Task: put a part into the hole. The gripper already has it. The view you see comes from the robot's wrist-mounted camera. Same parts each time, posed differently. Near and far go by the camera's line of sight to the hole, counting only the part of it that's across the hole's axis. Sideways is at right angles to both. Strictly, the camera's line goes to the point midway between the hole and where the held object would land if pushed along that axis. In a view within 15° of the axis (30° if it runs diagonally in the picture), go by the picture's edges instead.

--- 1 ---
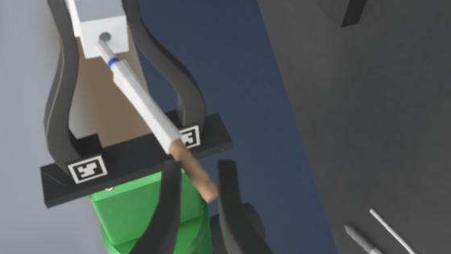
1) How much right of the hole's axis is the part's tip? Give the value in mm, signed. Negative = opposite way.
-2.4

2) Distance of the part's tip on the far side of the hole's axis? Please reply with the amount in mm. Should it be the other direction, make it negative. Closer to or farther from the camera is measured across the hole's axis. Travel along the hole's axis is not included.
1.1

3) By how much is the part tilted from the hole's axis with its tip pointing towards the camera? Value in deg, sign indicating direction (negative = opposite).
19

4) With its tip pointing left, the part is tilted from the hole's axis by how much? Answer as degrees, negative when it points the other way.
17
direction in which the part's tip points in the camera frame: [-0.60, -0.73, 0.32]

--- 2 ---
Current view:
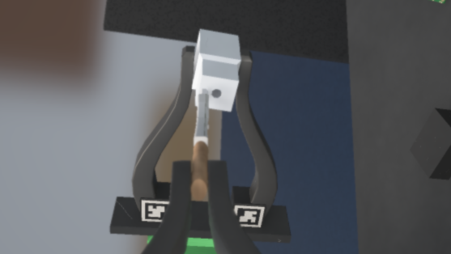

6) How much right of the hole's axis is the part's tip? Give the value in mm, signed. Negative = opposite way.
-5.0

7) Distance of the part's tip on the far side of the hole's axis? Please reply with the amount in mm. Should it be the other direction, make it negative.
-1.0

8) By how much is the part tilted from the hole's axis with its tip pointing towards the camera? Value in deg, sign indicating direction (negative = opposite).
-7

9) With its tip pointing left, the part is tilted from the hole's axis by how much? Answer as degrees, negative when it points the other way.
-1
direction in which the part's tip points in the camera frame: [0.02, -0.43, 0.90]

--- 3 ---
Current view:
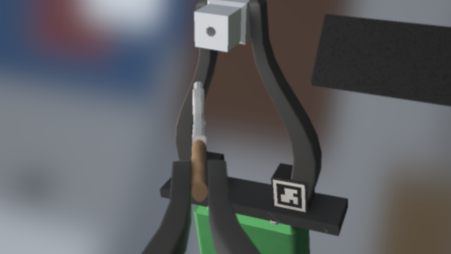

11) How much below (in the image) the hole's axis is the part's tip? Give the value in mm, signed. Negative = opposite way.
13.6

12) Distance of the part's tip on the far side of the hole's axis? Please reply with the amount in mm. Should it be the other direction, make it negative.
11.2

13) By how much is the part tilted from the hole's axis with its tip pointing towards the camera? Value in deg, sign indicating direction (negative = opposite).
-20

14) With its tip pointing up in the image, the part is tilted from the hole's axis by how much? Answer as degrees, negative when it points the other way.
20
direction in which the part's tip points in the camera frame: [-0.02, -0.48, 0.88]
